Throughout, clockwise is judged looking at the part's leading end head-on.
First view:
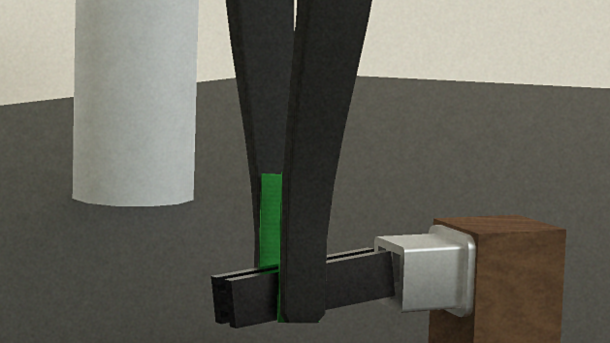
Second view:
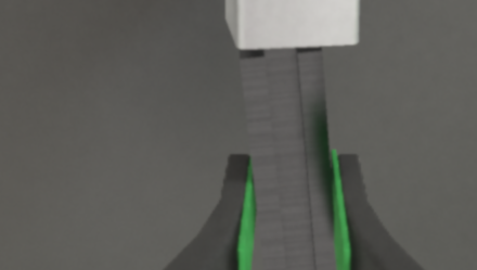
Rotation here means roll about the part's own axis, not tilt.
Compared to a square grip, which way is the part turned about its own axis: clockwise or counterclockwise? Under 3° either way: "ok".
Counterclockwise

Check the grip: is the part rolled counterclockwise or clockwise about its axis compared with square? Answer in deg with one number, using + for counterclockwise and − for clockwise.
4
